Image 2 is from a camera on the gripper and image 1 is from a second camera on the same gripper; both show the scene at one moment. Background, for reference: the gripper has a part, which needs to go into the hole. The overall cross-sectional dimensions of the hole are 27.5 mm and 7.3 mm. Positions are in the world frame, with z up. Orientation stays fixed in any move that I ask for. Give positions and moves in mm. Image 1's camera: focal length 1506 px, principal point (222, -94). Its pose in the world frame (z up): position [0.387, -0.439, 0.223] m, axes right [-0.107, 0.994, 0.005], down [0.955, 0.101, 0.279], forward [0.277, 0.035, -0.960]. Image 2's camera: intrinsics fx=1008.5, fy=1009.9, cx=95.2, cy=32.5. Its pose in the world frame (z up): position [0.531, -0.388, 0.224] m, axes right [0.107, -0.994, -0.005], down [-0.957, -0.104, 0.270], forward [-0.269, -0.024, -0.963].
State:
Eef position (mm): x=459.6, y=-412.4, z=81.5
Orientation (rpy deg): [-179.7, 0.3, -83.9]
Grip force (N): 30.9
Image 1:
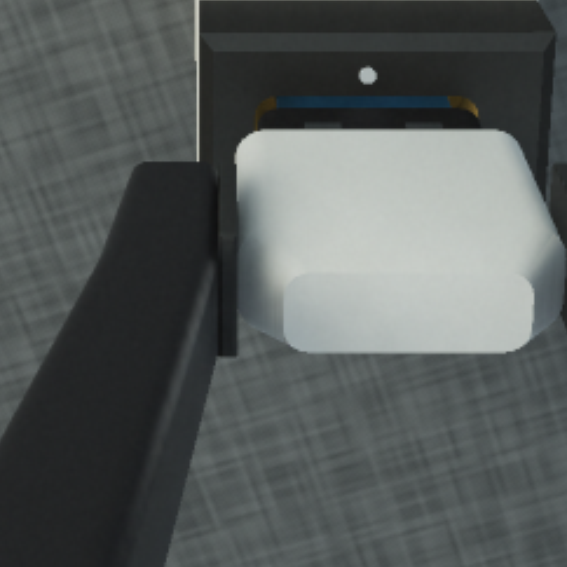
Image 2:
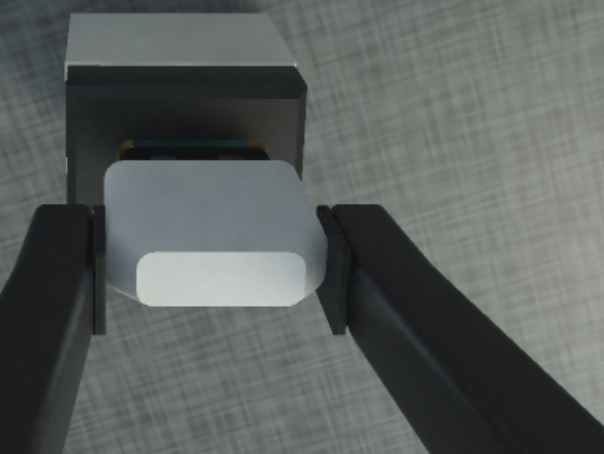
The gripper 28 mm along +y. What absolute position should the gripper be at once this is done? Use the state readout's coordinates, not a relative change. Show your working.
Now at x=459.6, y=-412.4, z=81.5
Move by x=0.0, y=28.0, z=0.0
x: 459.6 + 0.0 = 459.6
y: -412.4 + 28.0 = -384.4
z: 81.5 + 0.0 = 81.5
Final answer: x=459.6, y=-384.4, z=81.5

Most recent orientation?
[-179.7, 0.3, -83.9]
